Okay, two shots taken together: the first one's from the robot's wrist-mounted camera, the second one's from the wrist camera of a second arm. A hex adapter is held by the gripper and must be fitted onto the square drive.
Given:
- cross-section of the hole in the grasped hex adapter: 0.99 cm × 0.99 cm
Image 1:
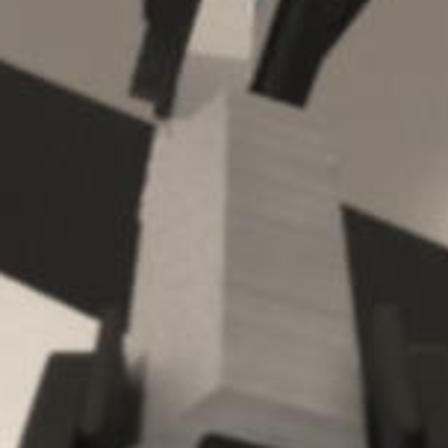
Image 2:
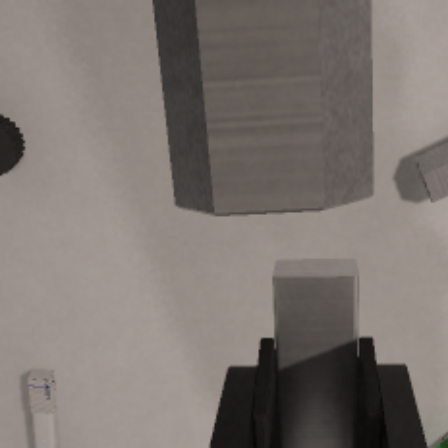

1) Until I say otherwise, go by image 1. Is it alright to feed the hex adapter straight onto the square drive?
No. Move the hex adapter 5.7 mm to the left and 6.0 mm further from the camera. Then push it straight on.
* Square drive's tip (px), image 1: (191, 196)
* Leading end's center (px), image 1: (247, 180)
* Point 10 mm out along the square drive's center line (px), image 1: (185, 239)
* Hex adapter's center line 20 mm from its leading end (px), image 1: (247, 285)
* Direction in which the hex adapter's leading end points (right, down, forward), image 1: [0.05, -0.67, 0.74]
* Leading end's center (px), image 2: (274, 203)
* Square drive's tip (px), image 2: (315, 267)
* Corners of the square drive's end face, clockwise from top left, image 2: (275, 259), (355, 258), (360, 276), (272, 277)
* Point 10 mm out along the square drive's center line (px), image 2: (315, 174)
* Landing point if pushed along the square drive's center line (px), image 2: (276, 282)
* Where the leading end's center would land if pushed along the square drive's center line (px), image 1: (249, 147)
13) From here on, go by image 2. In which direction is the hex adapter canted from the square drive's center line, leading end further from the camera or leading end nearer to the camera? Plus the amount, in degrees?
1° nearer
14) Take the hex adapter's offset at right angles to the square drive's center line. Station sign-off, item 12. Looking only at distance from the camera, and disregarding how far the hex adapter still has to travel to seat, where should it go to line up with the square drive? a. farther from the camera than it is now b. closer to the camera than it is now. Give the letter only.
a
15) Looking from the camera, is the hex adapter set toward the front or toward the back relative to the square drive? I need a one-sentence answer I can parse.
It is set toward the front.
